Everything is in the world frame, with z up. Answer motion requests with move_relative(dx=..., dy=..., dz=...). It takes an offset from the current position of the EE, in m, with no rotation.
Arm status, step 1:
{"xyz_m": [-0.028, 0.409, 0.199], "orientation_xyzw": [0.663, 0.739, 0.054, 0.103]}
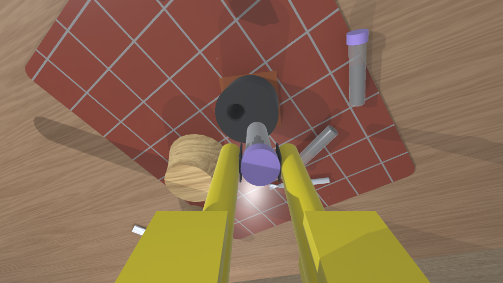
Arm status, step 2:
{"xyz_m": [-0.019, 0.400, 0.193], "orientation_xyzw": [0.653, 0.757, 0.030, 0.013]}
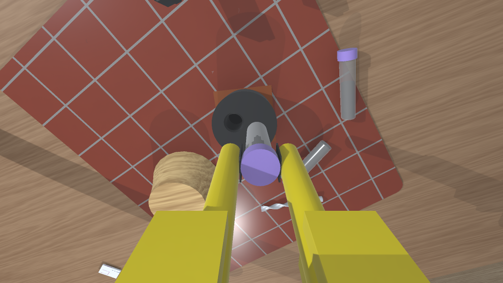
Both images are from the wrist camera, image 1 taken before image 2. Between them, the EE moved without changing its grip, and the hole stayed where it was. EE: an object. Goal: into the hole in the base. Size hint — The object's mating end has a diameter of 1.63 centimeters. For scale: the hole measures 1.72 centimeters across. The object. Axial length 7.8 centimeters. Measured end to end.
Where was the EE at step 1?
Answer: [-0.028, 0.409, 0.199]
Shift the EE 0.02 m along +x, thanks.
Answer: move_relative(dx=0.020, dy=0.000, dz=0.000)
